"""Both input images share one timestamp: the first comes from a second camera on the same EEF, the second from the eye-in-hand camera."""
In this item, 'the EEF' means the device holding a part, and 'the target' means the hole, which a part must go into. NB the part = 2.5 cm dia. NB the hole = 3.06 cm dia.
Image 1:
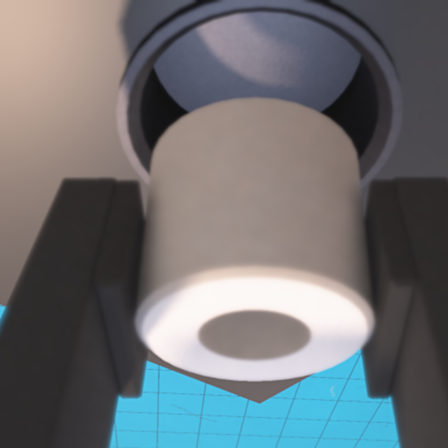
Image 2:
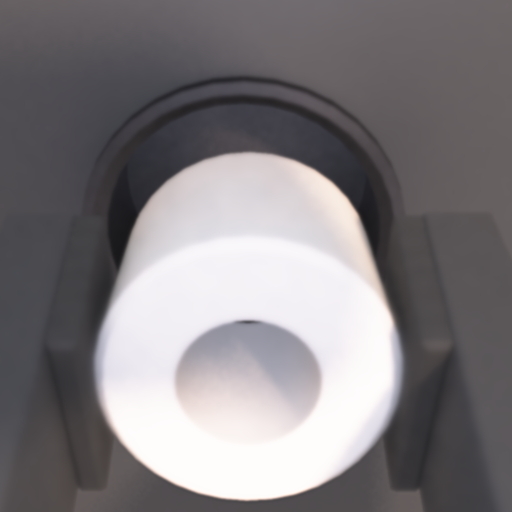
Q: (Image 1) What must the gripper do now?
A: Tilt the part's tail end 6 degrees to the near side, pivoting on its leading end. Then push it straight in.
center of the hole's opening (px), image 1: x=259, y=130
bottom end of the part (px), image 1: x=254, y=175
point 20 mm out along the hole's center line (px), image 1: x=263, y=250
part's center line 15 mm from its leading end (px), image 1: x=254, y=280
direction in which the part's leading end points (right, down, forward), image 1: [0.01, -0.86, 0.51]
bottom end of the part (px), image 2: x=248, y=272
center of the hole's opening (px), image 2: x=242, y=244
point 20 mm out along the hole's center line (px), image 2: x=236, y=349
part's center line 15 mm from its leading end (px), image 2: x=248, y=343
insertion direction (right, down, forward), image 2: [0.03, -0.59, 0.80]
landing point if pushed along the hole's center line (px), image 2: x=249, y=237
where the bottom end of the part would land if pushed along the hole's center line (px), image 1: x=253, y=135
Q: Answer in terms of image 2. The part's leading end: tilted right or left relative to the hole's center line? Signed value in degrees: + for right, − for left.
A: -1
